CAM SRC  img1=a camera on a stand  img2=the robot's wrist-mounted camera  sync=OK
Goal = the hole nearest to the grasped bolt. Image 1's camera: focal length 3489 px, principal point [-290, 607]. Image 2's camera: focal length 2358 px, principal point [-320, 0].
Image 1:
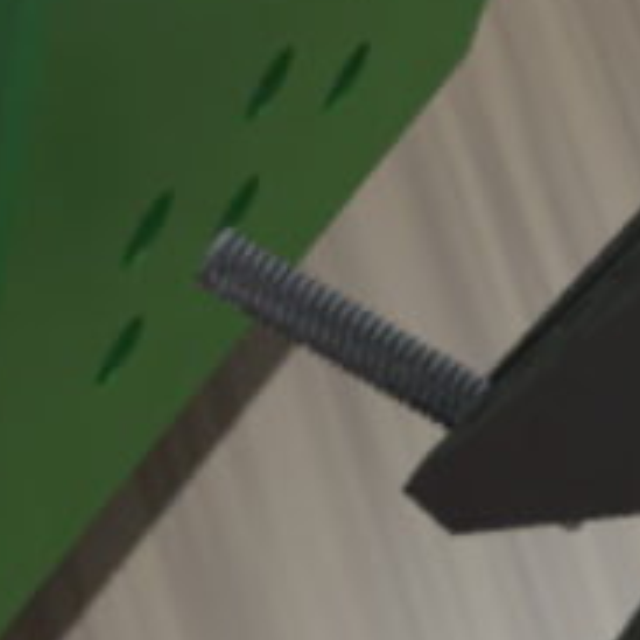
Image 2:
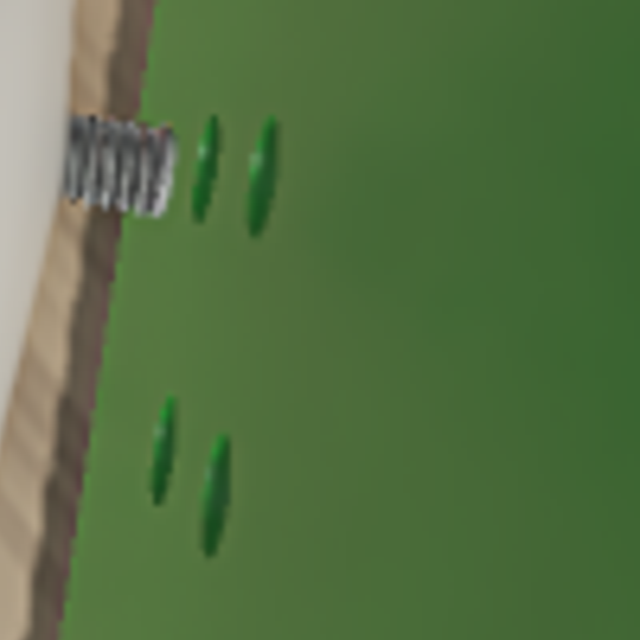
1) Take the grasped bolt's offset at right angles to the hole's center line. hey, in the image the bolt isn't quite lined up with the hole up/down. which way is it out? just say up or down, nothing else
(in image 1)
up
